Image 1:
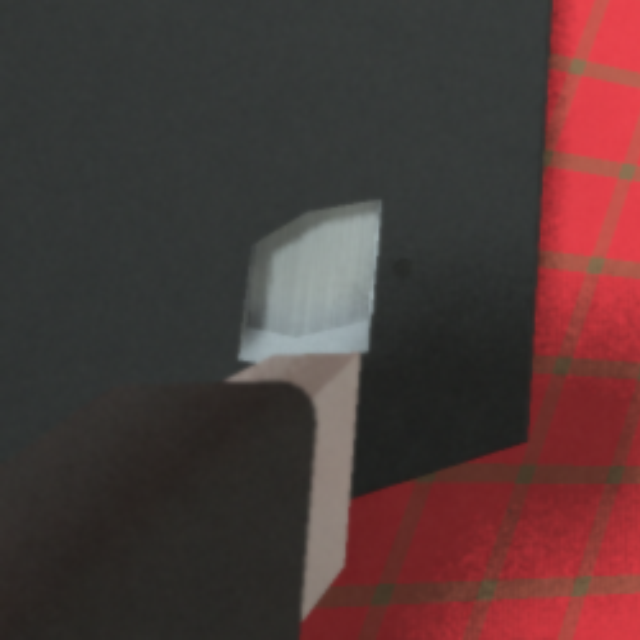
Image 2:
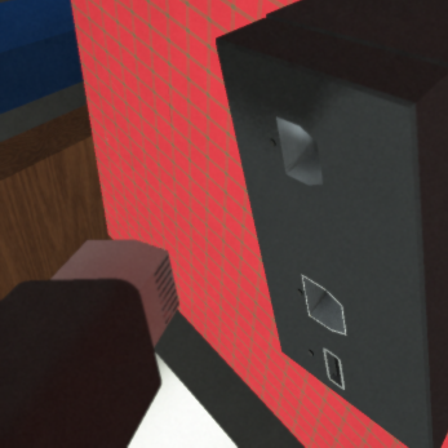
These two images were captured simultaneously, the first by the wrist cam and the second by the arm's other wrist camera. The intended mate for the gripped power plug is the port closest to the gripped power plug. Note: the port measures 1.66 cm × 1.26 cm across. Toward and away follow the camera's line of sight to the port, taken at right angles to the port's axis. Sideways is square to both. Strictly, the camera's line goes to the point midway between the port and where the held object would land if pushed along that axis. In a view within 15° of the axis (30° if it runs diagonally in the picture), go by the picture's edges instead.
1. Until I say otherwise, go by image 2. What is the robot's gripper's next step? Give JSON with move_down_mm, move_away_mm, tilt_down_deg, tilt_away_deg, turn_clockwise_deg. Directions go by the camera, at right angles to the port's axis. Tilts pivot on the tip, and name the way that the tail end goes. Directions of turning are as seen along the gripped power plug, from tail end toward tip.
{"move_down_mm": 0.6, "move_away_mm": 1.6, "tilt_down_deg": -18, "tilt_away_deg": 25, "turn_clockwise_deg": 0}
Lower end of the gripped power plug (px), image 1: (280, 457)
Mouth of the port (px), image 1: (312, 287)
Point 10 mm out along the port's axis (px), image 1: (307, 320)
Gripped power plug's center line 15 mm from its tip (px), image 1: (125, 614)
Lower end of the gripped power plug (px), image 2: (137, 277)
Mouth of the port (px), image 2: (300, 154)
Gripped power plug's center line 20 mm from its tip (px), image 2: (24, 429)
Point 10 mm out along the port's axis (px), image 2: (263, 183)
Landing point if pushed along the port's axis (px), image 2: (301, 150)
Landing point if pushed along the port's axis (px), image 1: (303, 303)

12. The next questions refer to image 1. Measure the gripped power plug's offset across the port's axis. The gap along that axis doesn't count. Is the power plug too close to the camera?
No.

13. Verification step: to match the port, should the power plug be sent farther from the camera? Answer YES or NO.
NO
